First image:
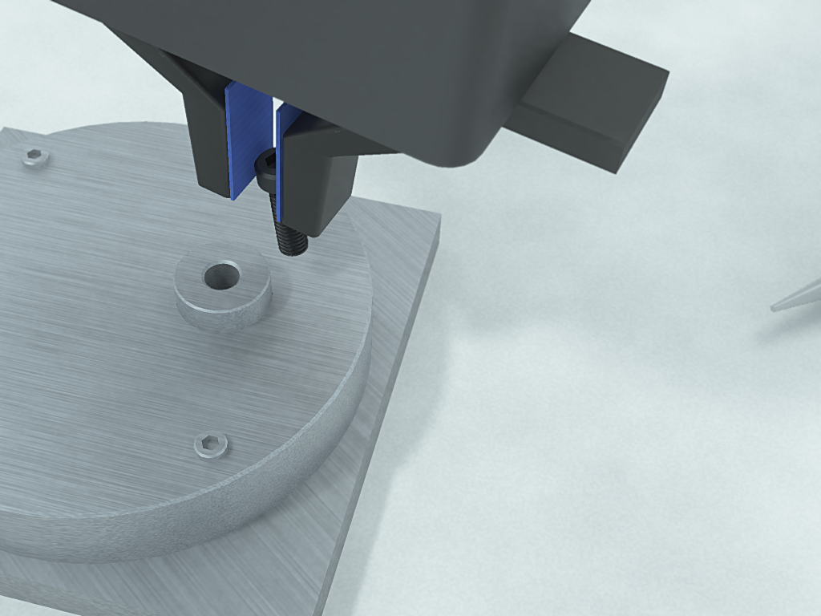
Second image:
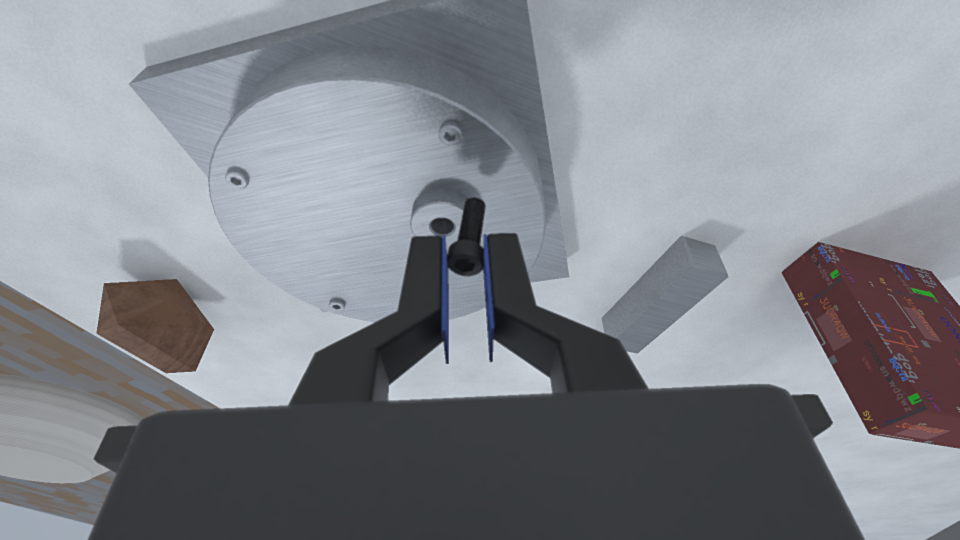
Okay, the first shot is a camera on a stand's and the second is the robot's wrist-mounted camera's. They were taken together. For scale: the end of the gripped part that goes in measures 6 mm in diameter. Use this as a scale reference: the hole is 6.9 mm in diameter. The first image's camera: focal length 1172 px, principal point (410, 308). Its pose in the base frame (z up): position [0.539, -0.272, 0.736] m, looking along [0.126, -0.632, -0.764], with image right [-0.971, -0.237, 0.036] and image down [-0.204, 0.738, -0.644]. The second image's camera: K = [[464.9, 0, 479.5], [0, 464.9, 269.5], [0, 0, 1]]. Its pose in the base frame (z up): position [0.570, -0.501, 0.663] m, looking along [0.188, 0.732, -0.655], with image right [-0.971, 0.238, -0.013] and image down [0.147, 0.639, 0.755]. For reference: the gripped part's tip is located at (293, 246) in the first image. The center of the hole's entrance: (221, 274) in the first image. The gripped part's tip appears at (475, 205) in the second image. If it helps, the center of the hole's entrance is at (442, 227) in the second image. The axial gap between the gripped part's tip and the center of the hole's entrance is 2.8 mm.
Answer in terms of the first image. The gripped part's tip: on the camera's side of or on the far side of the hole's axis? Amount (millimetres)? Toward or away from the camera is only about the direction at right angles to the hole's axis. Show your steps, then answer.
The first image: tip at (293, 246), hole at (221, 274)
The second image: tip at (475, 205), hole at (442, 227)
Let g be the gap along the axis, d the offset away from the first image's camera, and s the offset to the right in the first image
s ≈ 14.4 mm
In the first image it looks 3.7 mm out along the axis: 0.67 g + 0.74 d - 0.03 s = 3.7
In the second image it looks -6.8 mm out along the axis: 0.7 g - 0.52 d - 0.49 s = -6.8
Solving: g = 2.7 mm, d = 3.1 mm
Answer: Far side, 3.1 mm
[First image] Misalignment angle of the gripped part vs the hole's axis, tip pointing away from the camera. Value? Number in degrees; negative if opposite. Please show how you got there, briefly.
If it were straight, the gripped part would be seen about 43° from end-on
It's seen about 46° from end-on
Its tail end leans 46 - 43 = 3° away from the camera, so its tip points towards the camera
Answer: -3
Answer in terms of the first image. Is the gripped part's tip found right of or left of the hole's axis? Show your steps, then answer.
Tip at (293, 246), hole at (221, 274)
Gap along the axis ≈ 2.8 mm
Pushed straight in, it lands at (294, 256)
Its miss has a component of 74.1 px right
Scale that way ≈ 5.14 px/mm
Offset = 74.1 / 5.14 = 14.4 mm
Answer: Right
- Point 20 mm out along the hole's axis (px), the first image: (212, 201)
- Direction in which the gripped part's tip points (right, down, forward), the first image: [0.05, 0.68, 0.73]
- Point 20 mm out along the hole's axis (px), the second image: (437, 280)
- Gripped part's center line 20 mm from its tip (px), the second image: (465, 259)
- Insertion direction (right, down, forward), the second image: [0.01, -0.76, 0.66]
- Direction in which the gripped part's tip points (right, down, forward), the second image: [0.11, -0.75, 0.65]
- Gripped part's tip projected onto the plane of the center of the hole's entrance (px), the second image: (475, 198)
